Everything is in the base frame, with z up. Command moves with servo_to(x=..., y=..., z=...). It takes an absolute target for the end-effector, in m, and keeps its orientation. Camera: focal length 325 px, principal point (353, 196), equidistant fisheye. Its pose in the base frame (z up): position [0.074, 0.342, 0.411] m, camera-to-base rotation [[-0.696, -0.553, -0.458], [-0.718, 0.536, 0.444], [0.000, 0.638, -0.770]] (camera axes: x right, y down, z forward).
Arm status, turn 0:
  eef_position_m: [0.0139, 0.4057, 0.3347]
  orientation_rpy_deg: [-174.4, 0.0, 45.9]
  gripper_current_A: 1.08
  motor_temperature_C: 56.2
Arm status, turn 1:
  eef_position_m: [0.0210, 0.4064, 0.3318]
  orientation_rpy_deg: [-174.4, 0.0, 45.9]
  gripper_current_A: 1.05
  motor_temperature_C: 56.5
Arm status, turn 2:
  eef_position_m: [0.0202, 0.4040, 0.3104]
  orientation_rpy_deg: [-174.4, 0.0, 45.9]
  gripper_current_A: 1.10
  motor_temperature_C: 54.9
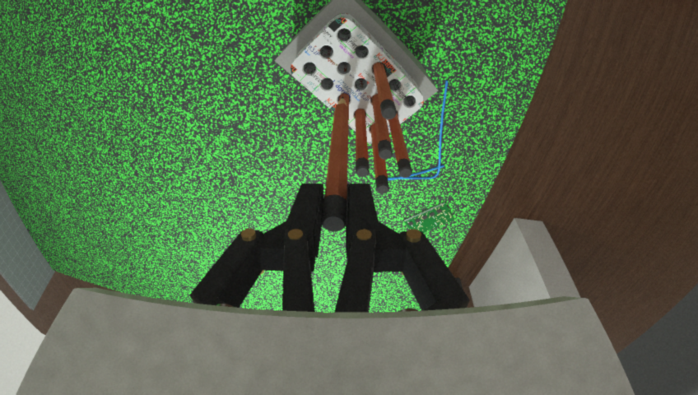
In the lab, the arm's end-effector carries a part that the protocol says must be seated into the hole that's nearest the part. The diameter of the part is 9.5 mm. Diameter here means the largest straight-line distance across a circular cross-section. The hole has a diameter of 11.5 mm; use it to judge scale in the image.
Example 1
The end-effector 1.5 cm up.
servo_to(x=0.0202, y=0.4040, z=0.3254)

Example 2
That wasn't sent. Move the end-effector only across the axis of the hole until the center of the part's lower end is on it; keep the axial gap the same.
servo_to(x=0.0207, y=0.4045, z=0.3104)

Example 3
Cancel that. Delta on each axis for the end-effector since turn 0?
[0.0063, -0.0017, -0.0243]
